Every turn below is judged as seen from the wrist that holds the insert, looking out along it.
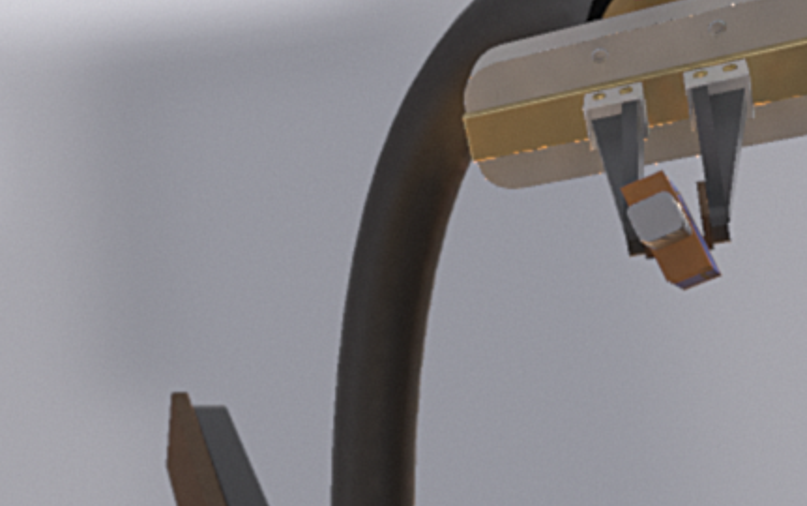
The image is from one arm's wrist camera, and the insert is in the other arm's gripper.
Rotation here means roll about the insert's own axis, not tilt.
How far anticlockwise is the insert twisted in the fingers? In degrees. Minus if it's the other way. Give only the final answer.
-16
